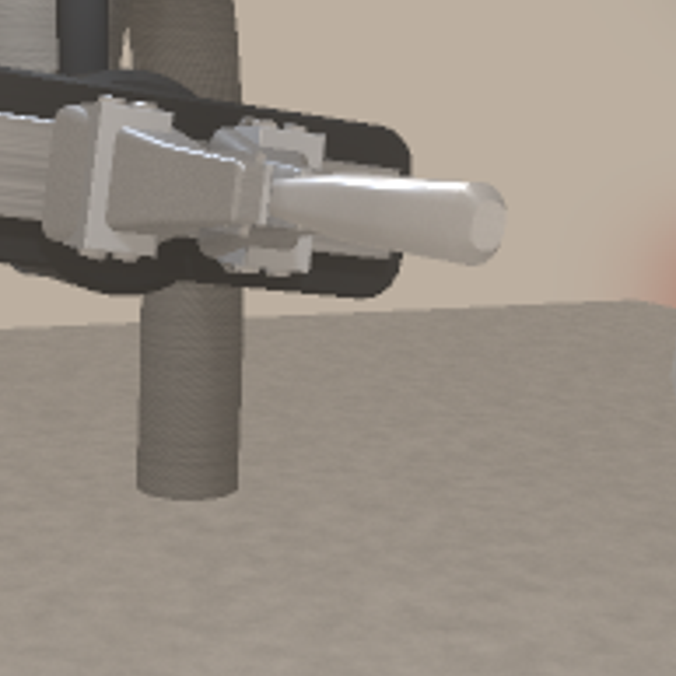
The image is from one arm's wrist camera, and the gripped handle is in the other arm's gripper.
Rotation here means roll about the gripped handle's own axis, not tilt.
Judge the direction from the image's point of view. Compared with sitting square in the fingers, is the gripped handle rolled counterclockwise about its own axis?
No
